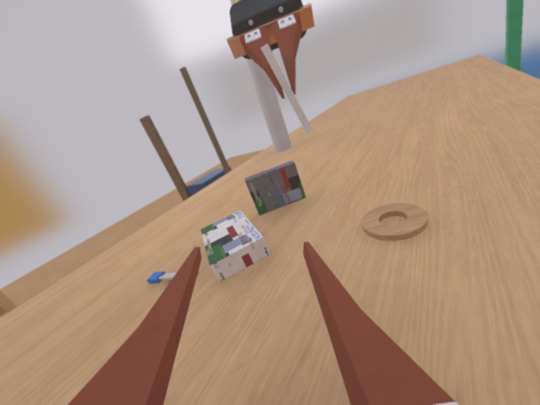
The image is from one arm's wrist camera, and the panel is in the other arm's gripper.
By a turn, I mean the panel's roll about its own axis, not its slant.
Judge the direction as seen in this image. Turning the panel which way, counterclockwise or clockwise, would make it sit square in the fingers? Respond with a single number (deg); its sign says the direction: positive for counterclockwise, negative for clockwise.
-12.4
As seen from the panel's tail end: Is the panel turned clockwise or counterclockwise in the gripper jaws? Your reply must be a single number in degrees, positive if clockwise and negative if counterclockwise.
12.4
